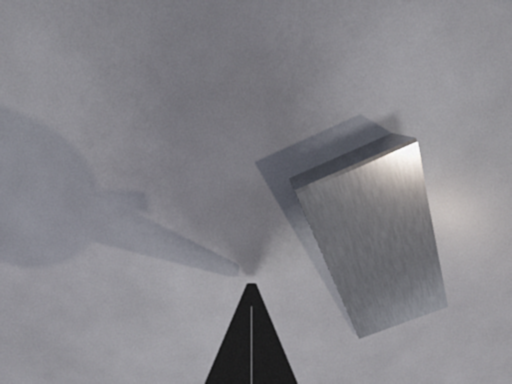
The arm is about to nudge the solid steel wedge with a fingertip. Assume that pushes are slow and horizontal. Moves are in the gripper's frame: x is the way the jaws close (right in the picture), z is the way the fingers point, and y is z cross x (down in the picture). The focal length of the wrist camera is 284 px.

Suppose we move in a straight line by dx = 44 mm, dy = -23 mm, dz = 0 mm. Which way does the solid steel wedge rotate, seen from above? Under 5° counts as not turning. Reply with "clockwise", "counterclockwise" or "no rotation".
no rotation

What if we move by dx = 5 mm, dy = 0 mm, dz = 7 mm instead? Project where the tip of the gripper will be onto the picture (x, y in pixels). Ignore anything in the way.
(260, 280)

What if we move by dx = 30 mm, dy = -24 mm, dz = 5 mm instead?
(310, 242)

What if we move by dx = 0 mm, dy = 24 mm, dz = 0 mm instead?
(251, 326)
